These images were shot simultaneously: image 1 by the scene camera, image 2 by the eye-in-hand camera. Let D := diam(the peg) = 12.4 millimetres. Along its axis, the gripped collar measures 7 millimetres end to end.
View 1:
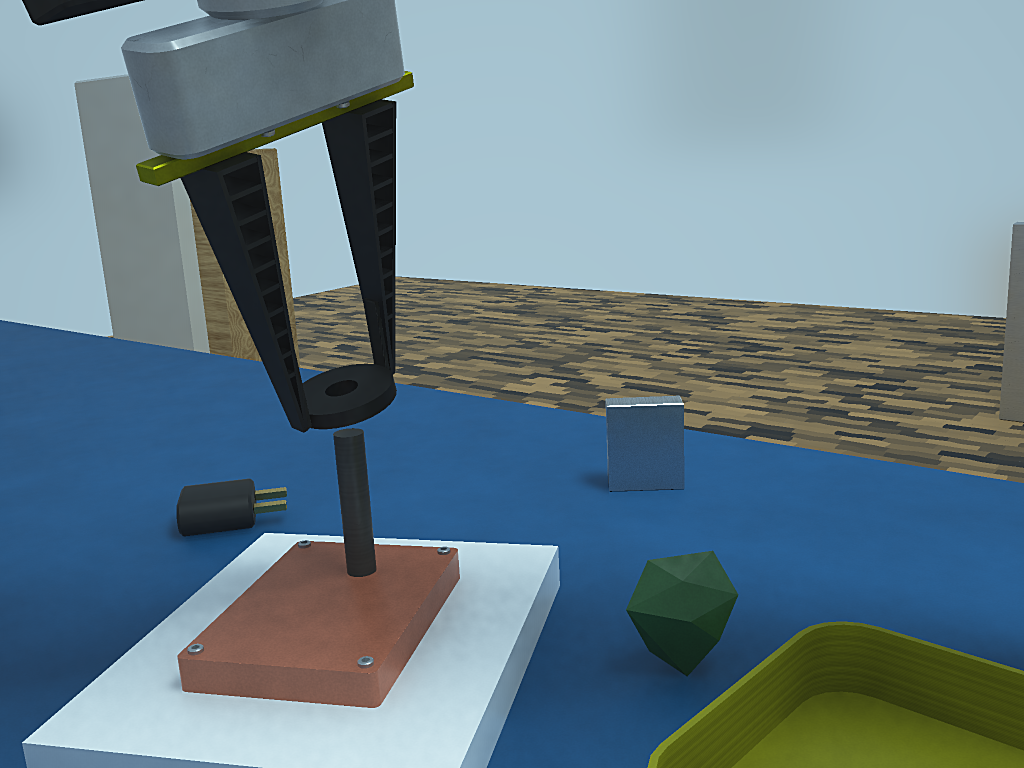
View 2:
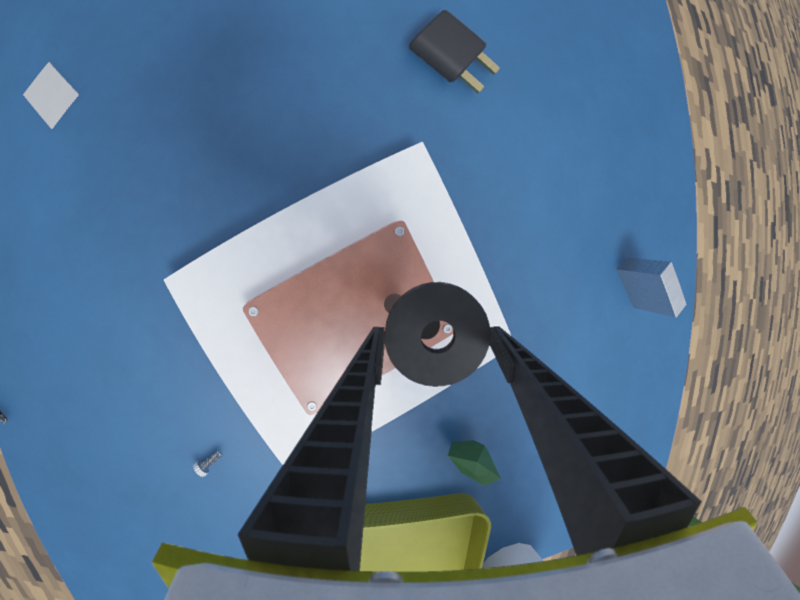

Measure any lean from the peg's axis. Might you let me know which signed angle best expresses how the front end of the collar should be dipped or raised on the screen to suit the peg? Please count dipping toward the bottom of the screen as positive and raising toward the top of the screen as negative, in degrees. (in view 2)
+2°
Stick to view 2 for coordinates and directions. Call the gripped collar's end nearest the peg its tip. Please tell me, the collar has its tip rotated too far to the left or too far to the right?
Too far to the right.
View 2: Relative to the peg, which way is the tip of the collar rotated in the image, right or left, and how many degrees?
Right, 14 degrees
